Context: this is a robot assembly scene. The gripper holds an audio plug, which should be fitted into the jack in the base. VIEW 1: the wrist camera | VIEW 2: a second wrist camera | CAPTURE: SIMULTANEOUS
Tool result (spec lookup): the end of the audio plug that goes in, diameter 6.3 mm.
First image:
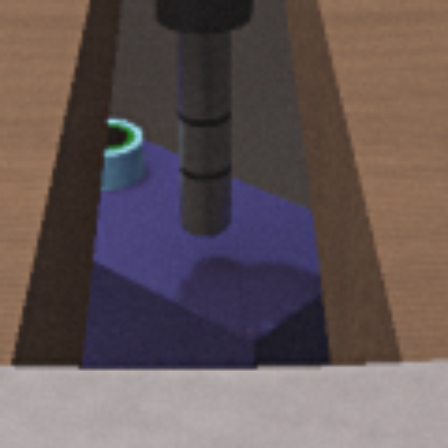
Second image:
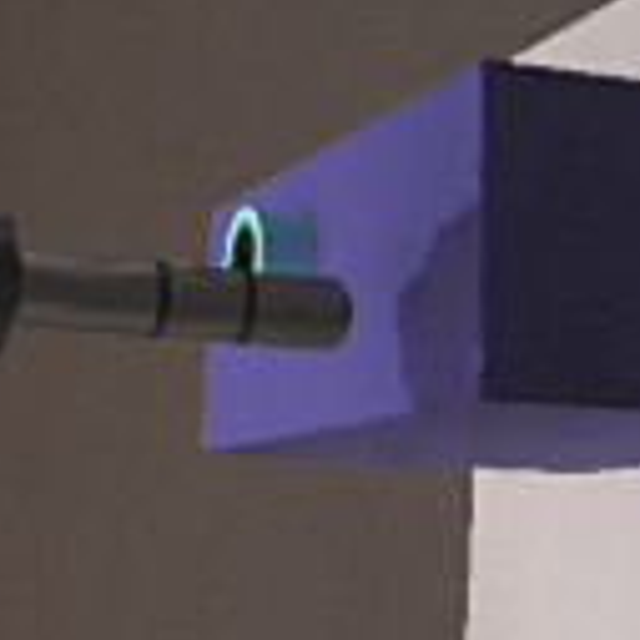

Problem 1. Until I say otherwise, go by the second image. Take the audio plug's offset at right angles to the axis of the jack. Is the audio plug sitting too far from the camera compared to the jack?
No
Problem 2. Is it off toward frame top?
No
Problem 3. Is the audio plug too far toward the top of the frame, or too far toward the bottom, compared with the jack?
Too far toward the bottom
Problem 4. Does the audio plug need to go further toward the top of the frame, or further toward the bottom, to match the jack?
Further toward the top
